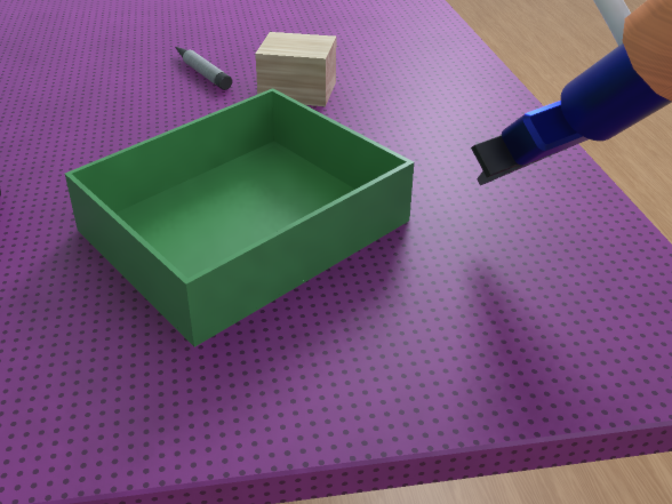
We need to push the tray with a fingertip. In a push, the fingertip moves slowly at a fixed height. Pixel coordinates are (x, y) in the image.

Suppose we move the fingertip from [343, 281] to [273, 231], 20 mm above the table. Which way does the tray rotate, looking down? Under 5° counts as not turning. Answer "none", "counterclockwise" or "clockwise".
none
